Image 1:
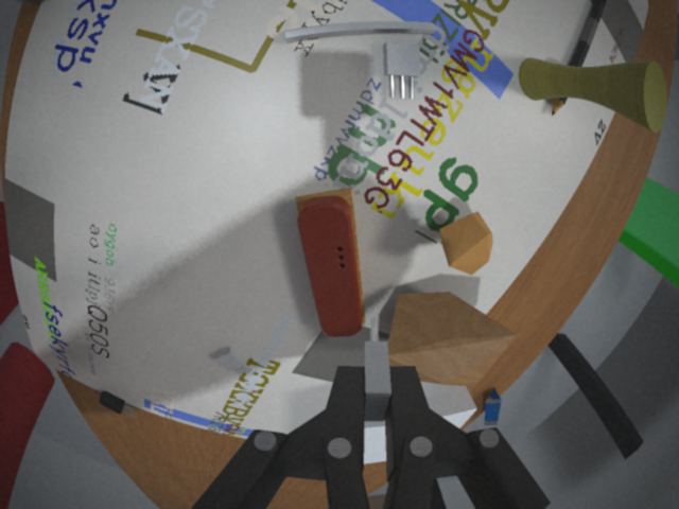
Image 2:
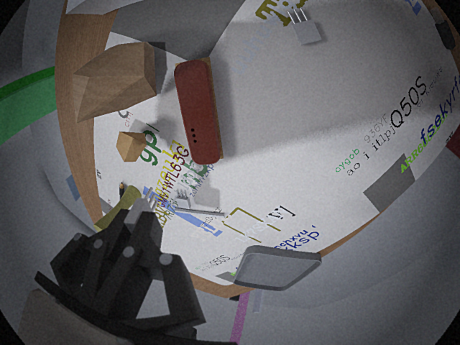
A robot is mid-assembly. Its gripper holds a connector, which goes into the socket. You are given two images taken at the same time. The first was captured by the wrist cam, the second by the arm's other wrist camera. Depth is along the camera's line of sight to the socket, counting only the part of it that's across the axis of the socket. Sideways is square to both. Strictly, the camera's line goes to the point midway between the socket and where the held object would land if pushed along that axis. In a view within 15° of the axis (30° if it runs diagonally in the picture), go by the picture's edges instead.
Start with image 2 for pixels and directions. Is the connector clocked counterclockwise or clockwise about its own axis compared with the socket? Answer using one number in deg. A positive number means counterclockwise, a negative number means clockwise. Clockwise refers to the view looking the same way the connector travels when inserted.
-6
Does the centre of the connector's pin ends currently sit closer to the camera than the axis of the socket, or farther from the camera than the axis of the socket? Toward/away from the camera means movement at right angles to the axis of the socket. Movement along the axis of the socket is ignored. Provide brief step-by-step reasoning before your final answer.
Image 2: leading end at (154, 195), socket at (193, 135)
Image 1: leading end at (373, 331), socket at (340, 257)
Let g be the gap along the axis, d the offset away from image 2's camera, and s the offset to the right in image 2
s ≈ -5.1 mm
In image 2 it looks 40.3 mm out along the axis: 0.42 g + 0.91 d + 0.04 s = 40.3
In image 1 it looks 22.2 mm out along the axis: 0.53 g - 0.74 d - 0.41 s = 22.2
Solving: g = 60.9 mm, d = 16.4 mm
Answer: Farther
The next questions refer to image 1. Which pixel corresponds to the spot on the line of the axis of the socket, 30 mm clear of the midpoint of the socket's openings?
(337, 295)
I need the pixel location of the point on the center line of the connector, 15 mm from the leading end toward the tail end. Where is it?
(374, 369)
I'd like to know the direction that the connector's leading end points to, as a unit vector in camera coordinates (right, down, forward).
[0.07, -0.54, 0.84]
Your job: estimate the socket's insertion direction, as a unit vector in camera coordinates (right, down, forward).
[0.07, -0.54, 0.84]
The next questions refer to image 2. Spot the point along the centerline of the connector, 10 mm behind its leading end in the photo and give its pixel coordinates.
(147, 207)
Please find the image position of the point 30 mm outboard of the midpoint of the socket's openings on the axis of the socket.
(185, 152)
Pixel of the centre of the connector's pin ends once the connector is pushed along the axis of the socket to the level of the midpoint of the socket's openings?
(180, 147)
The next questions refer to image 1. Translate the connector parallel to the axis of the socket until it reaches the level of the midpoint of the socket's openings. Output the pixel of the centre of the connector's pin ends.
(367, 239)
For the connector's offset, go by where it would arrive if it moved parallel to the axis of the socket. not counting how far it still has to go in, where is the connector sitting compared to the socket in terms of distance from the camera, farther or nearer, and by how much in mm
nearer, 10.8 mm
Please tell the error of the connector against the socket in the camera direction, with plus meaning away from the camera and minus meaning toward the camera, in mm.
-10.8 mm
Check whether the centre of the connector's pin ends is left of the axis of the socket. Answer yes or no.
No
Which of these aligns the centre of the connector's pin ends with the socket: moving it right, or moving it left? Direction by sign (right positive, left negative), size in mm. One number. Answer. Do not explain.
-13.3
